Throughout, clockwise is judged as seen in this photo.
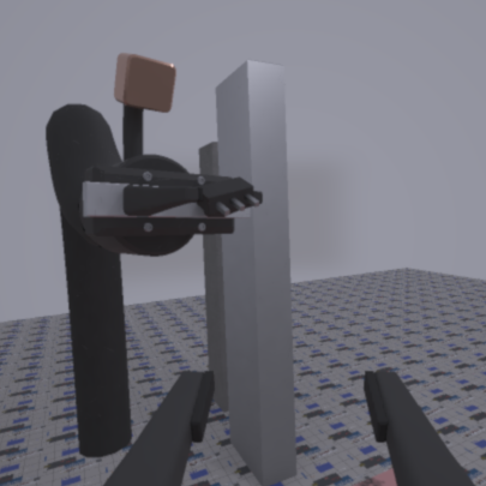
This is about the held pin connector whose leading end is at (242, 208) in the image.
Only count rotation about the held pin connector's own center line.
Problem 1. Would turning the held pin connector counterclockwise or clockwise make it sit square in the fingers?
clockwise
